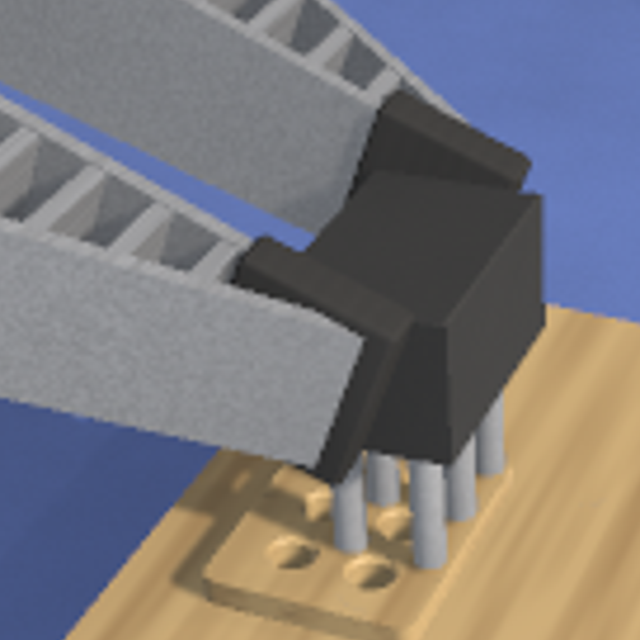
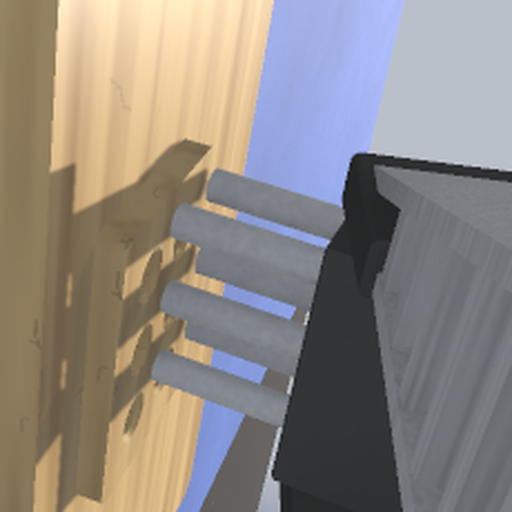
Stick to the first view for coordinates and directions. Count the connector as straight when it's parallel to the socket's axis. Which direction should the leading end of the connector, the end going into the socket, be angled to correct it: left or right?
left
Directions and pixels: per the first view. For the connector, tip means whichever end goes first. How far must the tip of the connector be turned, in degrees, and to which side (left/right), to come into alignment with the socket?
2.9 degrees, left
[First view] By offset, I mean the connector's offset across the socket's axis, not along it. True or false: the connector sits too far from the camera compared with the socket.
True
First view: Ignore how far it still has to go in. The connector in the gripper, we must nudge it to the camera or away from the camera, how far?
To the camera, 1 mm.
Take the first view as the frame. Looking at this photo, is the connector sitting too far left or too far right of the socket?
It's sitting too far right.
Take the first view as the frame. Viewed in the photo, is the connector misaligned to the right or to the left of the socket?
Right
